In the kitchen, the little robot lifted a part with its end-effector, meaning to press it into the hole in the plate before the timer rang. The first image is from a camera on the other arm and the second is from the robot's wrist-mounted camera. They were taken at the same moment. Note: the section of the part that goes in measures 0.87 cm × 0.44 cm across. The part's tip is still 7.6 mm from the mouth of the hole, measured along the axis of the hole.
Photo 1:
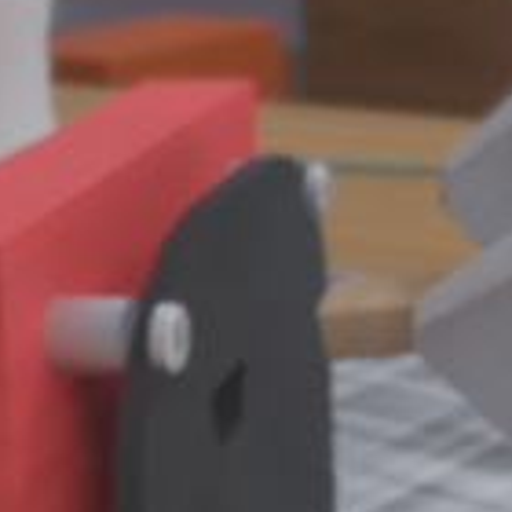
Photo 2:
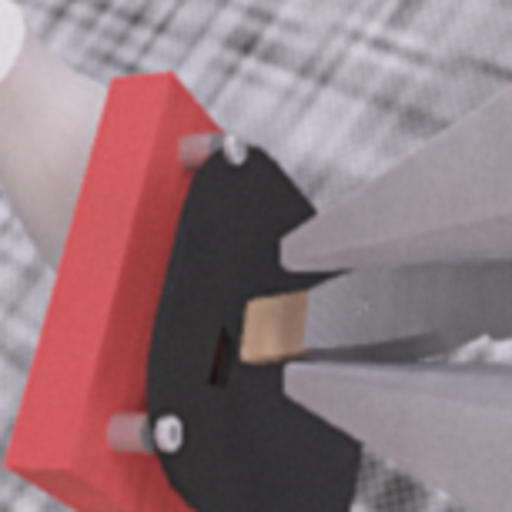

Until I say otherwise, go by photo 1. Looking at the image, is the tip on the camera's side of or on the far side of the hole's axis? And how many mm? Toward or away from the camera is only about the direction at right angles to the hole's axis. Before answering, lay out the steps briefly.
Photo 1: tip at (328, 323), hole at (229, 406)
Photo 2: tip at (252, 337), hole at (223, 360)
Let g be the gap along the axis, d the offset away from photo 1's camera, and s the offset downward in photo 1
s ≈ -6.2 mm
In photo 1 it looks 6.8 mm out along the axis: 0.96 g + 0.27 d + 0.01 s = 6.8
In photo 2 it looks -3.0 mm across the axis (down is positive): -0.72 d + 0.69 s = -3.0
Solving: g = 7.6 mm, d = -1.8 mm
Answer: camera's side, 1.8 mm
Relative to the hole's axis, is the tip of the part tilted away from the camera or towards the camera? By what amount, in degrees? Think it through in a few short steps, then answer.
Tip at (328, 323)
10 mm back along its center line: (466, 311)
If it were straight, that would be at (465, 327)
The difference has a component of 1.4 px away from the camera
At about 2.1 px/mm, that's 1.4 / 2.1 = 0.7 mm
Its tail end leans asin(0.7 / 10) = 4° that way, so its tip points towards the camera
Answer: towards, 4°
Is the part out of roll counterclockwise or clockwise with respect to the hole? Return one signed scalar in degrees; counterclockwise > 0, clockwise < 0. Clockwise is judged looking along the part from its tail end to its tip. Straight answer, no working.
-2
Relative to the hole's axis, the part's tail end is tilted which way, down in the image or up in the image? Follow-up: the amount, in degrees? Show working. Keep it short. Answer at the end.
Tip at (328, 323)
10 mm back along its center line: (466, 311)
If it were straight, that would be at (465, 327)
The difference has a component of 17.0 px up in the image
At about 14.12 px/mm, that's 17.0 / 14.12 = 1.2 mm
Its tail end leans asin(1.2 / 10) = 7° that way, so its tip points down in the image
Answer: up, 7°
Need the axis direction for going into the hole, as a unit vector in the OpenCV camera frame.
[-0.98, -0.01, 0.20]
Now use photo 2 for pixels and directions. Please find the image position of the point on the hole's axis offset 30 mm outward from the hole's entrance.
(432, 360)
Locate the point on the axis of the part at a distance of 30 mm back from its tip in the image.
(468, 300)
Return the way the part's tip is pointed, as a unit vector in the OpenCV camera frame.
[-0.83, 0.15, 0.54]
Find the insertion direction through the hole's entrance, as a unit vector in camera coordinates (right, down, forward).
[-0.86, 0.02, 0.52]
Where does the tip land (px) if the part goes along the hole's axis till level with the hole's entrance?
(201, 337)
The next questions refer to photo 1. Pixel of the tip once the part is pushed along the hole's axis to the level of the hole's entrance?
(226, 319)
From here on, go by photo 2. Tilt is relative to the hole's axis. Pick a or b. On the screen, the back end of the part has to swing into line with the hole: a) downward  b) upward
a
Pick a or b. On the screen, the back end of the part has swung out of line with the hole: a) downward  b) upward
b
